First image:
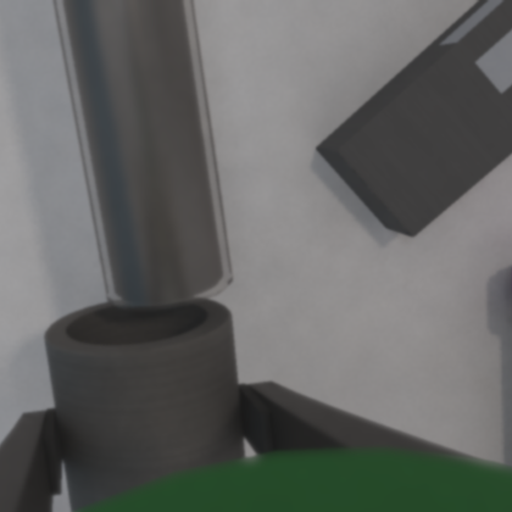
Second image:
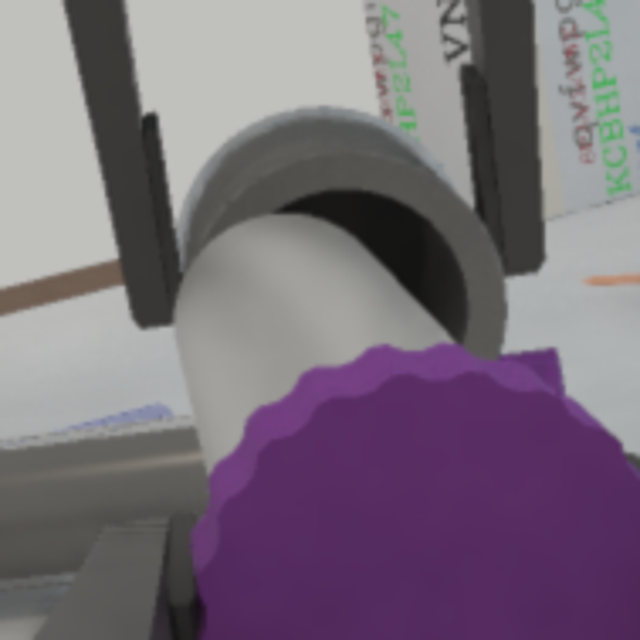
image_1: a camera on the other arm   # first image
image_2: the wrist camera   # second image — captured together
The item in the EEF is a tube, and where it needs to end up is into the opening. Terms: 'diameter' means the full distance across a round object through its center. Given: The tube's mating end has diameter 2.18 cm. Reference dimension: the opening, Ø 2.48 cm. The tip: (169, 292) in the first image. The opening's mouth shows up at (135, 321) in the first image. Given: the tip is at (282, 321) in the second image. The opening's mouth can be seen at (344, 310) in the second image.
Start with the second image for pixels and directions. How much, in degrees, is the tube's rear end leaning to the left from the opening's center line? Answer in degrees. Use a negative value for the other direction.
-3
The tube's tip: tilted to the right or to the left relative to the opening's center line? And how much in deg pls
Left, 3°
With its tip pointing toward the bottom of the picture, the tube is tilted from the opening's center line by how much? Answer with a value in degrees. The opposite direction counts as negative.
0
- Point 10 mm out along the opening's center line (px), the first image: (128, 266)
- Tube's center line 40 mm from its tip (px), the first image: (131, 55)
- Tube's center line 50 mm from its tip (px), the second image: (331, 410)
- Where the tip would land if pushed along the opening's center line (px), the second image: (281, 315)
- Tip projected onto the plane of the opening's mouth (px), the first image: (172, 317)
